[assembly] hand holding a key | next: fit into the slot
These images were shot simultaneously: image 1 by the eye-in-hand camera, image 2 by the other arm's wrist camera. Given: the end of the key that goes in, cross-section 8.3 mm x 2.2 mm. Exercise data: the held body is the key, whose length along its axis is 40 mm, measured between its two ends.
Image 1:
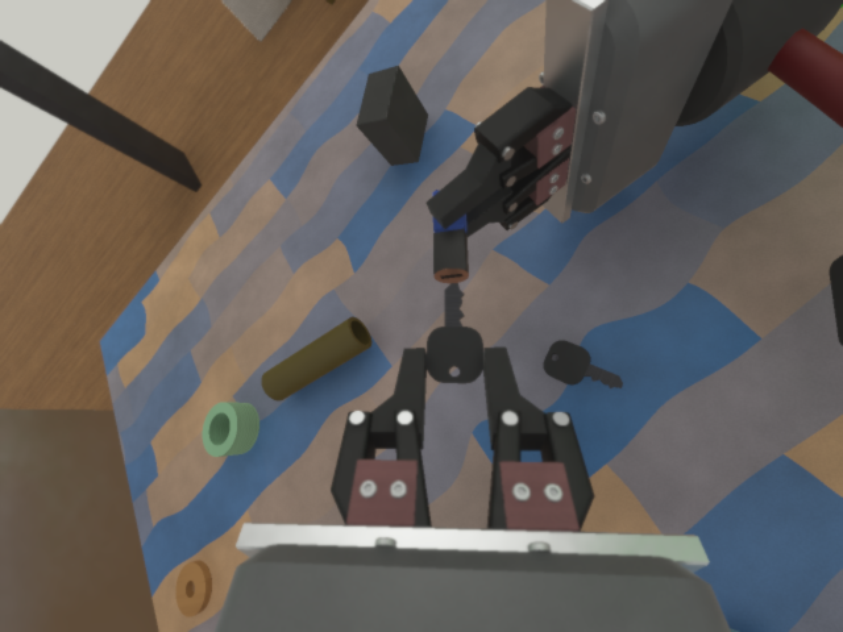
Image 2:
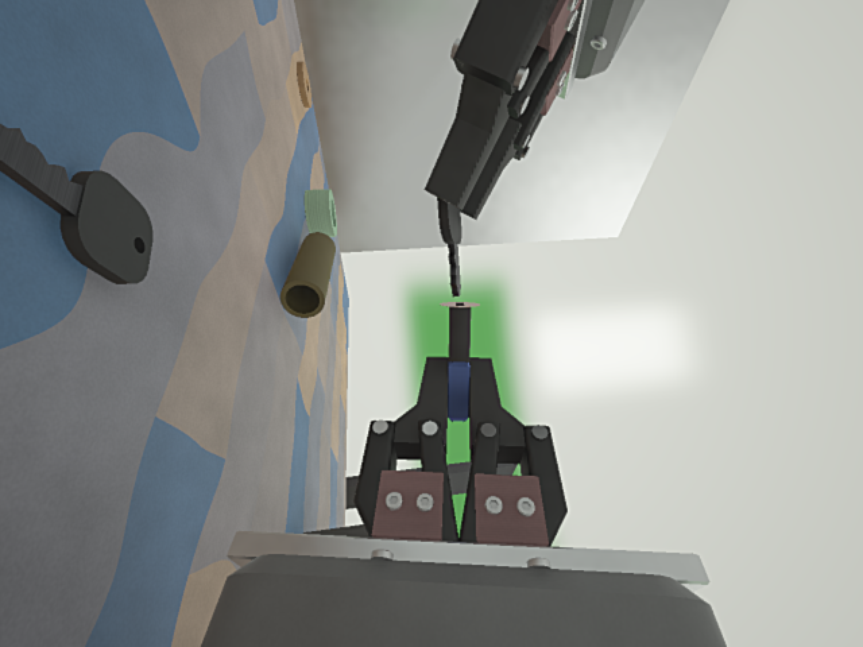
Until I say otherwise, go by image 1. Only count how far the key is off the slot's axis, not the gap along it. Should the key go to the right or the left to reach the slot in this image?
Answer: The left
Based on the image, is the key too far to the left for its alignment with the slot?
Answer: No
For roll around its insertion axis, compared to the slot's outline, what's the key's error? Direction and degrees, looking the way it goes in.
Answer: Clockwise 11.5°
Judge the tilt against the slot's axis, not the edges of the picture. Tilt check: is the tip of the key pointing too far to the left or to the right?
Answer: right
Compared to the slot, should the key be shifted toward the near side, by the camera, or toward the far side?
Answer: Toward the near side, 1.1 mm.
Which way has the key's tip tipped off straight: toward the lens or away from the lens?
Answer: Toward the lens, by 5.5°.
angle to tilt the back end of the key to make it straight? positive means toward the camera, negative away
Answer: +5.5°
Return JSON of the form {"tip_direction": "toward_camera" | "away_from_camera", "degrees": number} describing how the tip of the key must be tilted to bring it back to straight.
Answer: {"tip_direction": "away_from_camera", "degrees": 5.5}
